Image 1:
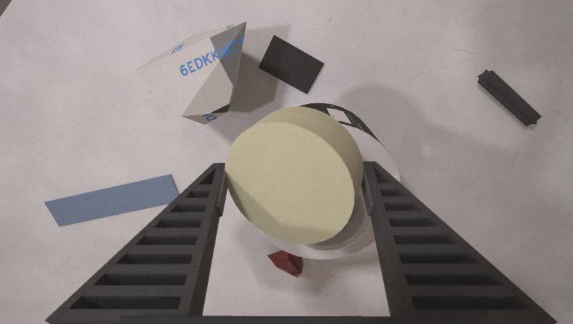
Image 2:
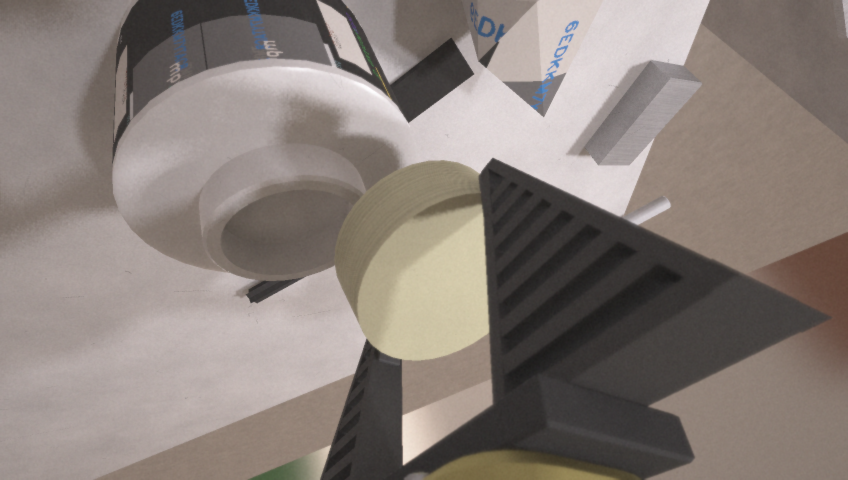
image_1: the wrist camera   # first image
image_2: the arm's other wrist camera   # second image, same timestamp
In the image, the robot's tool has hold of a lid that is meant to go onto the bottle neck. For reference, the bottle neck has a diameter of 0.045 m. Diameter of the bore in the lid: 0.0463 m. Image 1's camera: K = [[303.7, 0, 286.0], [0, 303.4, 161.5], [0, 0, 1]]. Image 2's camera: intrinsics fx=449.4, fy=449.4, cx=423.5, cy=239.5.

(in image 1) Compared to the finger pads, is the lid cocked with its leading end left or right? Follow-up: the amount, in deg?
21° right
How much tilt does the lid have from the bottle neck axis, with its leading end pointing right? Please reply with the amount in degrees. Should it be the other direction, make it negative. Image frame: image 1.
+21
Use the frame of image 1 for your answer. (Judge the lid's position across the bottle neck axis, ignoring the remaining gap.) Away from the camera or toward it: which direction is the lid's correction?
Away from the camera.
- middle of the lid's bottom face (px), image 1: (302, 165)
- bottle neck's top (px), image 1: (326, 214)
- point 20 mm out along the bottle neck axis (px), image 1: (331, 239)
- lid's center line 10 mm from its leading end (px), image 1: (293, 176)
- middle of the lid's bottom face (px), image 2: (422, 244)
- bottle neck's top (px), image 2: (294, 236)
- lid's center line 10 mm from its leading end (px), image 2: (437, 263)
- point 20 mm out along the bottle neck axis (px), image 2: (309, 299)
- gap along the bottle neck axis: 10.9 mm
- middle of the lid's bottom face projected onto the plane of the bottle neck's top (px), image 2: (409, 214)
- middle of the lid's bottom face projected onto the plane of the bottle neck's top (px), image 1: (301, 155)
